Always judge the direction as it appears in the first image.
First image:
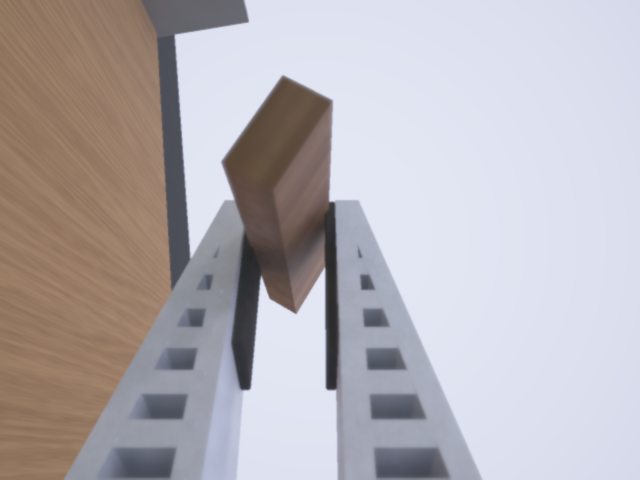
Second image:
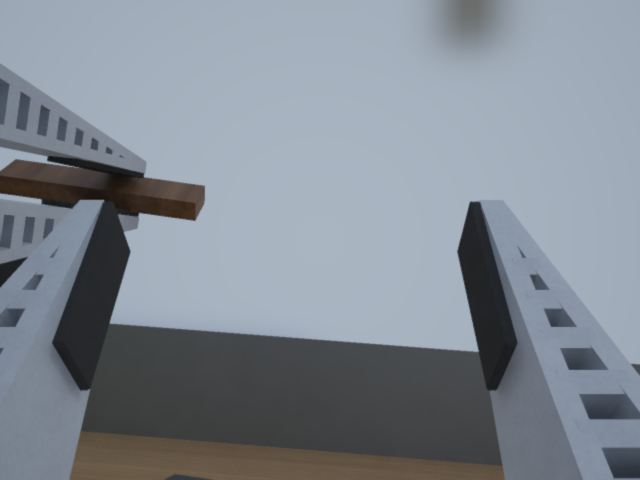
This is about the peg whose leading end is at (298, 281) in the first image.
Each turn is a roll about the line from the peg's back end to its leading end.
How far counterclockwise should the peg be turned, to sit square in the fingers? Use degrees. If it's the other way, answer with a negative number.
30
